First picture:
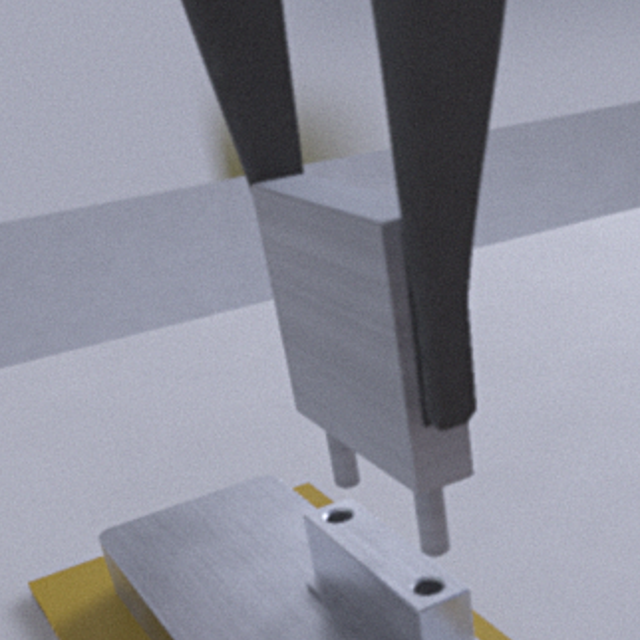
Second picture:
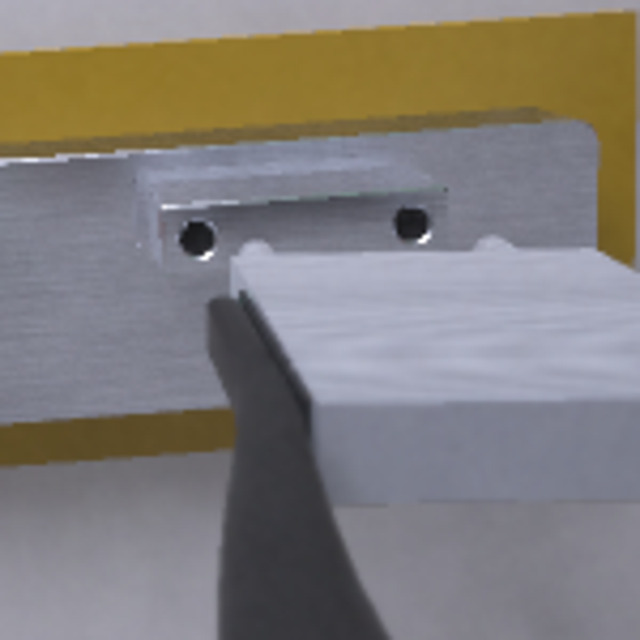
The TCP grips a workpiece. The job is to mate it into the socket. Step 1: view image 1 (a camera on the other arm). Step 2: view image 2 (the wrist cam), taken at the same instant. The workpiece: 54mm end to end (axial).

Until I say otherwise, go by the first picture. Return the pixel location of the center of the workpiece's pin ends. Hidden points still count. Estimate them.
(389, 515)
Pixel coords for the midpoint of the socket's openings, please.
(380, 548)
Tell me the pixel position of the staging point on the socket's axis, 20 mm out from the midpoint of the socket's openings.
(367, 453)
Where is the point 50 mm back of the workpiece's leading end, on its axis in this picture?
(343, 224)
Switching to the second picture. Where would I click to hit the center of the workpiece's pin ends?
(372, 253)
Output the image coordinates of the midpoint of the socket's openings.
(306, 232)
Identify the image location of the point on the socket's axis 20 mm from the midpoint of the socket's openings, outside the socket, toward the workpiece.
(351, 274)
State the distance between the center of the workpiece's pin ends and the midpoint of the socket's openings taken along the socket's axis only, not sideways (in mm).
10.3 mm
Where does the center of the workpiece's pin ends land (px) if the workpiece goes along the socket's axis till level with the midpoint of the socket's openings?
(347, 233)
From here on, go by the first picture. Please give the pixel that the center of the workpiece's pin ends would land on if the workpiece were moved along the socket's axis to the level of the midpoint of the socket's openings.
(395, 563)
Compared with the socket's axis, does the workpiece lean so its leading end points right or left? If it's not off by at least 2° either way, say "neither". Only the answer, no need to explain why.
neither
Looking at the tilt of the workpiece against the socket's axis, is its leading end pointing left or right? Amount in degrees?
right, 1°
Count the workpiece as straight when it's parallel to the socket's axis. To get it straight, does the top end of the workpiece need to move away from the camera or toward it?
Toward
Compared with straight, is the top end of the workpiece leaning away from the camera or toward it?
Away
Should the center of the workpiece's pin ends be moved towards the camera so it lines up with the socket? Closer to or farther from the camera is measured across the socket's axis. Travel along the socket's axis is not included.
no
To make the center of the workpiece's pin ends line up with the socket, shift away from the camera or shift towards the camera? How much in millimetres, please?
away, 6.0 mm
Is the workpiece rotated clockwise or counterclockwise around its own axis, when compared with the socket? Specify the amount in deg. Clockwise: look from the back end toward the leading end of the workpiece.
clockwise, 2°
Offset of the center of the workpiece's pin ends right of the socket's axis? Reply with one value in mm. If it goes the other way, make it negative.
2.3
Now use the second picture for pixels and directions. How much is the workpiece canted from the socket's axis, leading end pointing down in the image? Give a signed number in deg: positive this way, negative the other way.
-1
